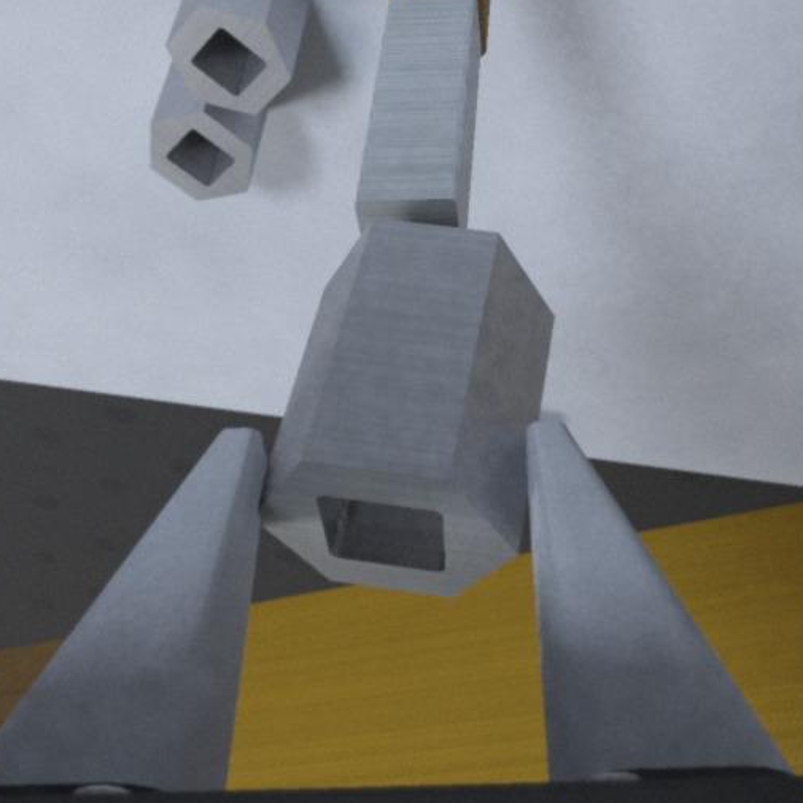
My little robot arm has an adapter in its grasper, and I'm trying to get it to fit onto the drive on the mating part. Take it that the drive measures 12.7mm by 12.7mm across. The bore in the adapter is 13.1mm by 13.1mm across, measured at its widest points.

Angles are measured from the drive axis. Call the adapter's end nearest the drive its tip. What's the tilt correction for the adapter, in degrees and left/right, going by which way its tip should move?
6° left

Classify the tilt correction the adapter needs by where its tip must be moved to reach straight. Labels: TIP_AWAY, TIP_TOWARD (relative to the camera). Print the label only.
TIP_AWAY

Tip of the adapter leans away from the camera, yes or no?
No

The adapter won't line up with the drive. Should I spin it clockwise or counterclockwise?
Spin it 5° counterclockwise.

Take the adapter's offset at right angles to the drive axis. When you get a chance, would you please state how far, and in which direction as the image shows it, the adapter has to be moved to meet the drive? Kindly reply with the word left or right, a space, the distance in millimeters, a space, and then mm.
left 4 mm

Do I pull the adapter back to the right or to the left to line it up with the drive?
left

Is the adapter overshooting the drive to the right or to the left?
right
